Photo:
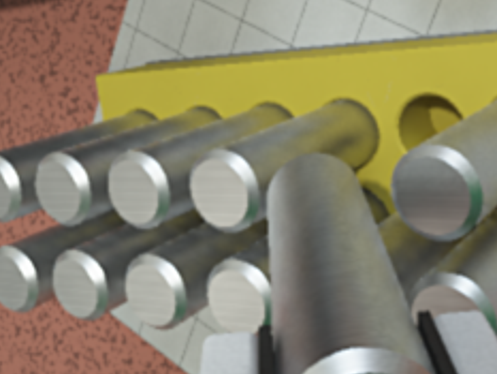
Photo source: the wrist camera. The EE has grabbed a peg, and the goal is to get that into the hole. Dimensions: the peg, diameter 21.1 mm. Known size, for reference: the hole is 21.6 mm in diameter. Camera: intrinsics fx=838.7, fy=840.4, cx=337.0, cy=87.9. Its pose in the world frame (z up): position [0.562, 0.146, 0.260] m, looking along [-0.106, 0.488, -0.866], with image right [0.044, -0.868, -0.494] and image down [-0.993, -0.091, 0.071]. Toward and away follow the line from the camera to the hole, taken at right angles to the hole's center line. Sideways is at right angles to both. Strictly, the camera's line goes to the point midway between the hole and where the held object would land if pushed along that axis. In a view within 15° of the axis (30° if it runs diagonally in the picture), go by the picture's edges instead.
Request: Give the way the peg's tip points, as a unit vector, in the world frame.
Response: [0.08, 0.58, -0.81]
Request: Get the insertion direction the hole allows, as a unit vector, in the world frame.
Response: [0.10, 0.01, -0.99]
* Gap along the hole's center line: 68 mm
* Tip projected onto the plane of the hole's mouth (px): (430, 131)
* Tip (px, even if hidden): (314, 195)
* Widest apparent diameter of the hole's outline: 74 px
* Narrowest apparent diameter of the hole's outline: 65 px
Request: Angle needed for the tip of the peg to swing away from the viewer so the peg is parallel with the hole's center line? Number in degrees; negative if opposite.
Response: -30
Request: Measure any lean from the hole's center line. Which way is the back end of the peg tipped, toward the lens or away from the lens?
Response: Toward the lens
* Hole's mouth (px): (430, 131)
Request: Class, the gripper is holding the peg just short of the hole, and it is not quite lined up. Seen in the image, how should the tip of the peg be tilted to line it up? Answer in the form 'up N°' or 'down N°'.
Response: down 18°
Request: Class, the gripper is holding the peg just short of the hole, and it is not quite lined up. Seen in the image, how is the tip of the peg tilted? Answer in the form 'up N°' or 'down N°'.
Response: up 18°
